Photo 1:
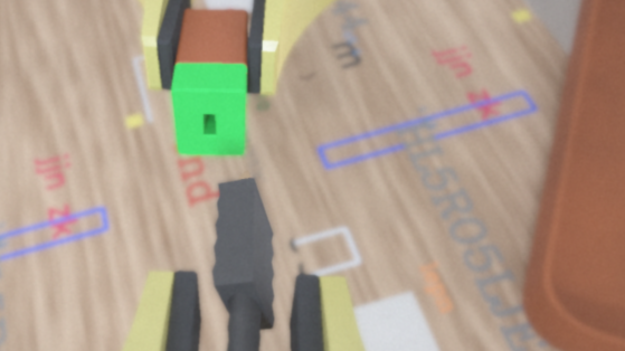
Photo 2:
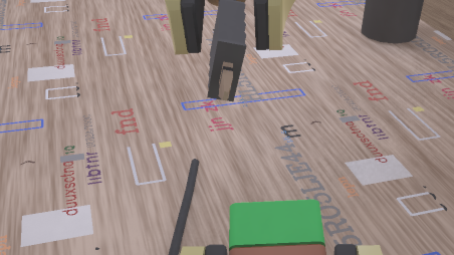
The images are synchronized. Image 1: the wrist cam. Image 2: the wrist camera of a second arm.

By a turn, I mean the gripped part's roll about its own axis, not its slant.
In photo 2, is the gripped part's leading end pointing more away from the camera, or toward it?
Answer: Toward
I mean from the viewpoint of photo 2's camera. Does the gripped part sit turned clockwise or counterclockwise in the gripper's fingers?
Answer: Clockwise
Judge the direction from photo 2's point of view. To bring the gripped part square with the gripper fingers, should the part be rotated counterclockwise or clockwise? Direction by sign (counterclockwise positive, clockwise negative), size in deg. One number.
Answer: 14.9
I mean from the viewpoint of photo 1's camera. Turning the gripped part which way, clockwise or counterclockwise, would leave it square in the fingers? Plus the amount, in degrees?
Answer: Clockwise, 14.9 degrees
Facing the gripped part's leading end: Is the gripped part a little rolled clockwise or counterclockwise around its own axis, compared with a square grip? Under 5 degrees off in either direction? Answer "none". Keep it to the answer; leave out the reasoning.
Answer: Clockwise
